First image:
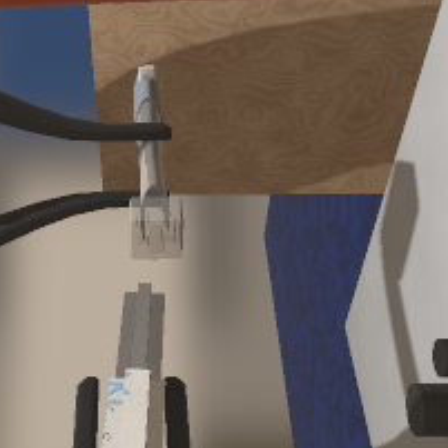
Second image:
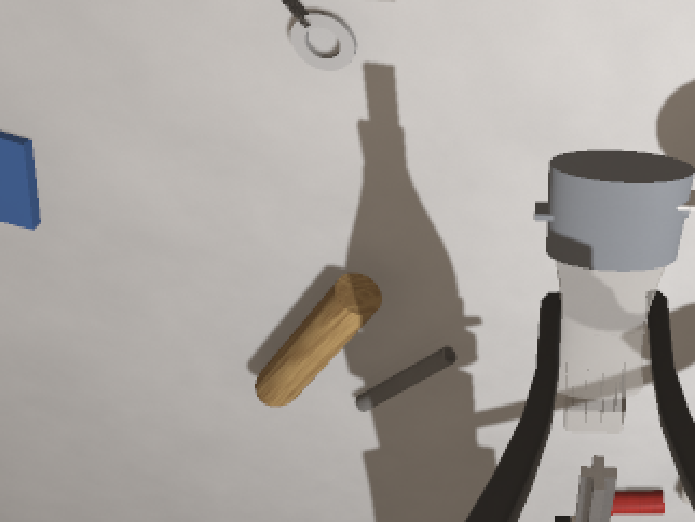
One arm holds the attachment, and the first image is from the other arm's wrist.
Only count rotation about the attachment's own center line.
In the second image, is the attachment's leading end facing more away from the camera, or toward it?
Away
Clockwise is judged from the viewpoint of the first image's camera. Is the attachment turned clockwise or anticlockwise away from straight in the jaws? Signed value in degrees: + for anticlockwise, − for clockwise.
0
